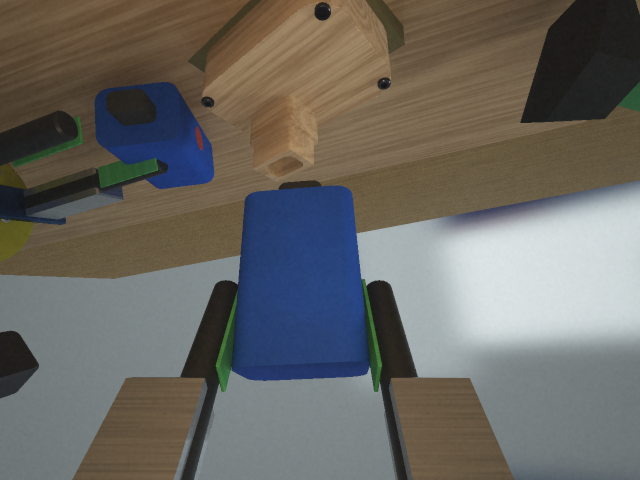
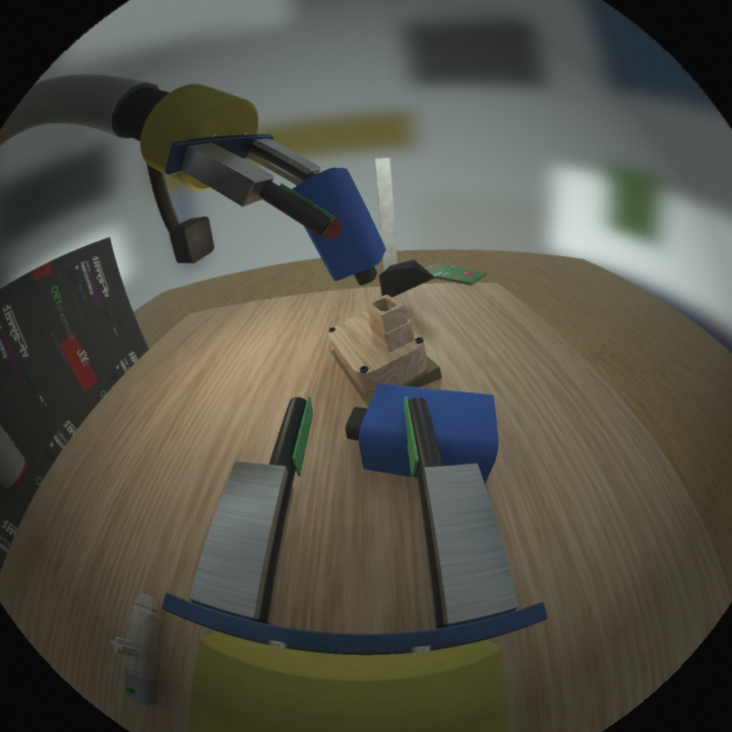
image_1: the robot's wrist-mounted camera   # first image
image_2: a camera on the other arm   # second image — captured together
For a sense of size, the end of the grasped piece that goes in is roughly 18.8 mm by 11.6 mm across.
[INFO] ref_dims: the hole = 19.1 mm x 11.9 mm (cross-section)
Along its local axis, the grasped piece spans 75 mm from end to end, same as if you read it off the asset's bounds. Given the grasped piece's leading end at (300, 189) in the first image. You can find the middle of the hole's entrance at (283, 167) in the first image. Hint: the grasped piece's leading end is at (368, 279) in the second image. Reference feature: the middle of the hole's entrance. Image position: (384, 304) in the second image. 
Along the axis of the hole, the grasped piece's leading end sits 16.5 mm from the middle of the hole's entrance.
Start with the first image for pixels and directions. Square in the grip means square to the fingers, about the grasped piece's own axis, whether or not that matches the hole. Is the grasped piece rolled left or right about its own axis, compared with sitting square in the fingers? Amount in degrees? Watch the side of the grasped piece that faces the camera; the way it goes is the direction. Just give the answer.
Left, 5°
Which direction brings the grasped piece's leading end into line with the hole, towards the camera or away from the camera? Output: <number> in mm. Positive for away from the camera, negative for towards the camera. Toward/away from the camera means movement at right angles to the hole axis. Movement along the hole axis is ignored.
9.3
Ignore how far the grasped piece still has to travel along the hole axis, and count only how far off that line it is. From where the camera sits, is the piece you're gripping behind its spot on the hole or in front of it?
In front
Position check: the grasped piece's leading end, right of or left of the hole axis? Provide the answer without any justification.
Right
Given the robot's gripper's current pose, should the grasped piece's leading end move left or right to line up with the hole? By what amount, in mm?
Left, 8.1 mm
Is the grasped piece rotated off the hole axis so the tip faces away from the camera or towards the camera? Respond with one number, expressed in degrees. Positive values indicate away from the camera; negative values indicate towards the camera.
10
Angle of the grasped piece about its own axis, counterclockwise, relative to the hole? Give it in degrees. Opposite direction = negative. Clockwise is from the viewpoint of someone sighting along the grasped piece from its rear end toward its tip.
-35
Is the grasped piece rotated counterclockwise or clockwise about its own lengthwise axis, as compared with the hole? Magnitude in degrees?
Clockwise, 35°
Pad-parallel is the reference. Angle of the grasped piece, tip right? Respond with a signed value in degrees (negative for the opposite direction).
-2
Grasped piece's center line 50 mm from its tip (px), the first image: (302, 298)
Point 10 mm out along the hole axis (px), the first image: (282, 185)
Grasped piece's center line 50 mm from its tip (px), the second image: (335, 213)
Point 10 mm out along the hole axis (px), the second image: (380, 291)
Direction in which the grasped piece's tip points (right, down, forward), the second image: [0.42, 0.74, 0.52]
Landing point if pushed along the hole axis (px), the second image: (374, 299)
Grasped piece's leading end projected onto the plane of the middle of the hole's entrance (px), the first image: (300, 156)
